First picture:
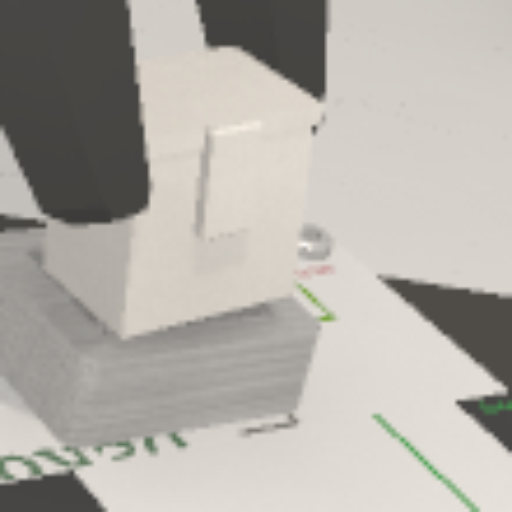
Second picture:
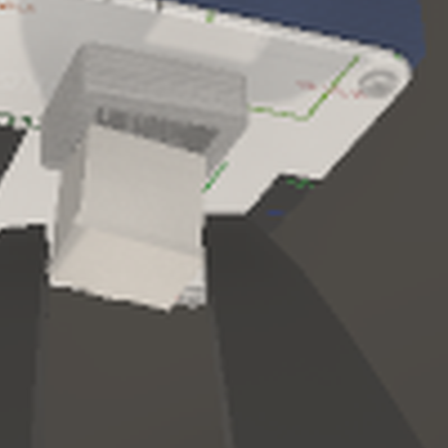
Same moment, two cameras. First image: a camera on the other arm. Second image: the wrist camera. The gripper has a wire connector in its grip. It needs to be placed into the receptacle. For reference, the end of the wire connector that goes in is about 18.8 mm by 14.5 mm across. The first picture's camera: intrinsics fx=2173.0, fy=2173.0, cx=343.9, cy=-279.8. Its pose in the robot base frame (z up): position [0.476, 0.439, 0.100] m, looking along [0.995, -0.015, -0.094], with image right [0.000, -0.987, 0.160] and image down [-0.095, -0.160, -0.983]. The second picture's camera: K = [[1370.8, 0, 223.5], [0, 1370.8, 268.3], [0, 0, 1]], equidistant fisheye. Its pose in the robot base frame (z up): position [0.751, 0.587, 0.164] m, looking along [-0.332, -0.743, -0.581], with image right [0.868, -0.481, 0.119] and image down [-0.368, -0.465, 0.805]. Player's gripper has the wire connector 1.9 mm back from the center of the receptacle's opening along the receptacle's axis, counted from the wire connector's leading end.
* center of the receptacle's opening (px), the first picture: (150, 282)
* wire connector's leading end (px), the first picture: (168, 283)
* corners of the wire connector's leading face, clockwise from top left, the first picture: (42, 270), (210, 231), (293, 297), (121, 342)
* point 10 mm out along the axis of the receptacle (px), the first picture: (175, 188)
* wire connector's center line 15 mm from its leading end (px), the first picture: (182, 136)
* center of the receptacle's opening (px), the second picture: (143, 144)
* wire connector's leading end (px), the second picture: (132, 165)
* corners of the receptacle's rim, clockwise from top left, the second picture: (98, 107), (220, 129), (183, 179), (67, 159)
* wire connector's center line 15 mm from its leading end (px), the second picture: (125, 243)
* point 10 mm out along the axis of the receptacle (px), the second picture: (144, 200)
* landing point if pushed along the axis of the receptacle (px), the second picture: (132, 155)
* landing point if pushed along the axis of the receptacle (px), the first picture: (163, 301)
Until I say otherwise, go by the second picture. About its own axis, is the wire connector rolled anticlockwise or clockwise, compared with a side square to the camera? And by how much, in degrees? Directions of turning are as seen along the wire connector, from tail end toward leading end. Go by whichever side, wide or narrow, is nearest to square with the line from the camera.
clockwise, 17°
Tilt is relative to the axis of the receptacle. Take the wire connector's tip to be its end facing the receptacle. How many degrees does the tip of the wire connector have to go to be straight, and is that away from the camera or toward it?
7°, toward the camera
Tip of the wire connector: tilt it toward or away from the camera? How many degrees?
Toward, 7°
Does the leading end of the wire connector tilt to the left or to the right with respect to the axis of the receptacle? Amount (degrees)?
right, 5°
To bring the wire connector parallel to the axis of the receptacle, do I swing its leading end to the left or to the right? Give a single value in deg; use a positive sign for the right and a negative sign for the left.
-5
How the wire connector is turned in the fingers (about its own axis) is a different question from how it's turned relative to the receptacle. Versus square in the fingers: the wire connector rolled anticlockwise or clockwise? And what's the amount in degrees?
clockwise, 23°
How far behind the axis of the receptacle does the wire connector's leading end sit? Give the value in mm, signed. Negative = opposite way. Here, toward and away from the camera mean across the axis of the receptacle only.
3.0
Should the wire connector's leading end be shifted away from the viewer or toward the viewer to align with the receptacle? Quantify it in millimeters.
toward, 3.0 mm
